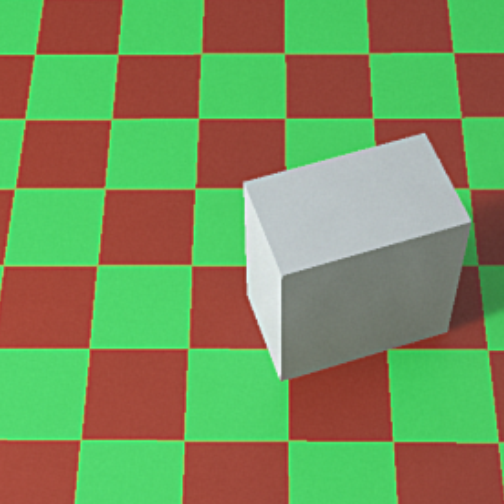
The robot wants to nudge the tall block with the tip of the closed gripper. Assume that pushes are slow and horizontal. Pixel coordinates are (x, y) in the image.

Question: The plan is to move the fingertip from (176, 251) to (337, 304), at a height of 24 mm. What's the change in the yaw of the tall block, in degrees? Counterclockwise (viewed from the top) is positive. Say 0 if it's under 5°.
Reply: 24
